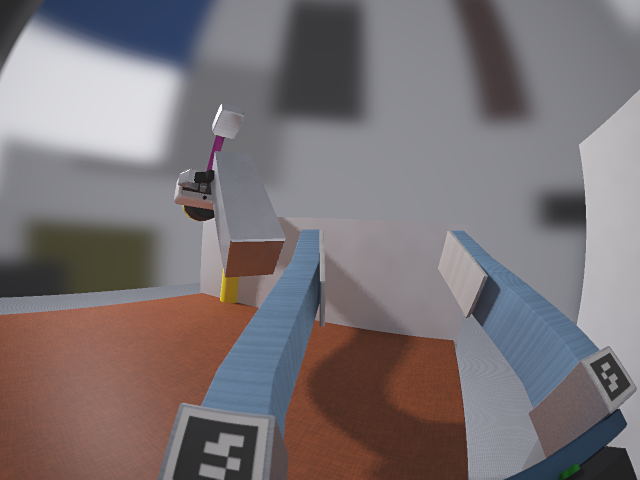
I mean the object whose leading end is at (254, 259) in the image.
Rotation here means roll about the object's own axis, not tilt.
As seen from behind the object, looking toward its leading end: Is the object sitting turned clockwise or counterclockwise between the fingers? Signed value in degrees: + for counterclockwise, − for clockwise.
-10
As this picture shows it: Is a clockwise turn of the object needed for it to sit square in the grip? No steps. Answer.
Yes
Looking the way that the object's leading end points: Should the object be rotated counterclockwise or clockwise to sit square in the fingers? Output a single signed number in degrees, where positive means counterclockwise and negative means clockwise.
10
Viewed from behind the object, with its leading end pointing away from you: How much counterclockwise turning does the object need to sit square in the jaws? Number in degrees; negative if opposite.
10
